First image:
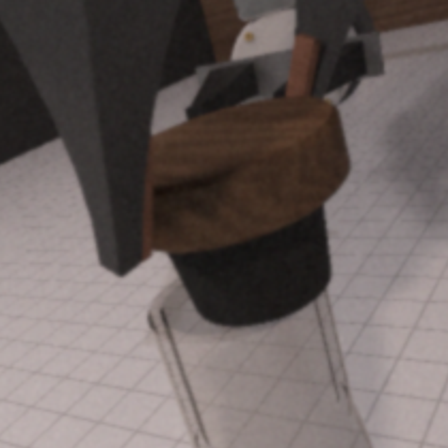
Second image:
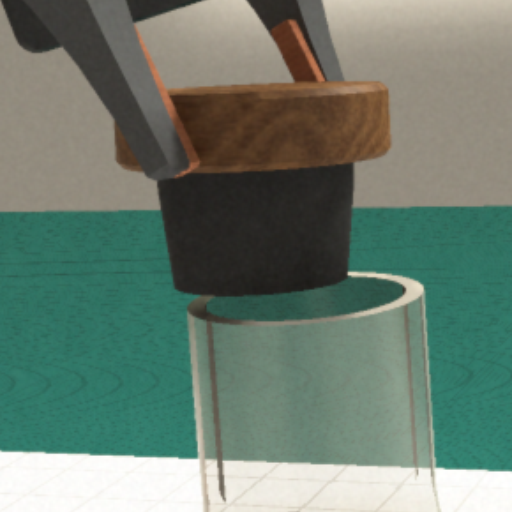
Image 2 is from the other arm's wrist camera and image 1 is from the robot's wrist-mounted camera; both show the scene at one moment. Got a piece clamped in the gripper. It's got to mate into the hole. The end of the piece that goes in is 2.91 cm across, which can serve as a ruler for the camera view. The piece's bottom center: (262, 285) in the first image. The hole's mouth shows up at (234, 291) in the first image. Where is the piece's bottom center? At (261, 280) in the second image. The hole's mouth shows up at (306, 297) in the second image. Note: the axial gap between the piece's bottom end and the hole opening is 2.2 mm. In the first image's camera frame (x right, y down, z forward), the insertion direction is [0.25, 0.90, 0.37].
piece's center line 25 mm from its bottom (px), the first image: (223, 160)
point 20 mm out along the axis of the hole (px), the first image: (206, 196)
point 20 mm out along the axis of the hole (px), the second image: (296, 163)
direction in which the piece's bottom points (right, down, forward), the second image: [0.04, 1.00, 0.06]
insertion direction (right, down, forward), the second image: [0.06, 0.99, 0.10]
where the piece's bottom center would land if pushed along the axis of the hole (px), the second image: (262, 295)
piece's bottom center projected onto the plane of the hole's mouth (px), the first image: (265, 295)
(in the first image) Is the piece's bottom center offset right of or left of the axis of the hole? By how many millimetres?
right, 5.4 mm
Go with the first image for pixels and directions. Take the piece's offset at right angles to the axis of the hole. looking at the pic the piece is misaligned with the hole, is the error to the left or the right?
to the right
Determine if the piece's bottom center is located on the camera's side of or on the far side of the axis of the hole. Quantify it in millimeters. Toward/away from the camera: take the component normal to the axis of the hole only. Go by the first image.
camera's side, 5.2 mm
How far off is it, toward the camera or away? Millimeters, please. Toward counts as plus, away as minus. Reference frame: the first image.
+5.2 mm
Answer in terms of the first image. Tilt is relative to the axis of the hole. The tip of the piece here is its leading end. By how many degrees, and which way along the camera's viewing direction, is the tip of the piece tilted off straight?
2° away from the camera
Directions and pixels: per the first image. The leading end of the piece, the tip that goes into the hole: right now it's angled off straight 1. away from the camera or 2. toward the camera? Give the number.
1
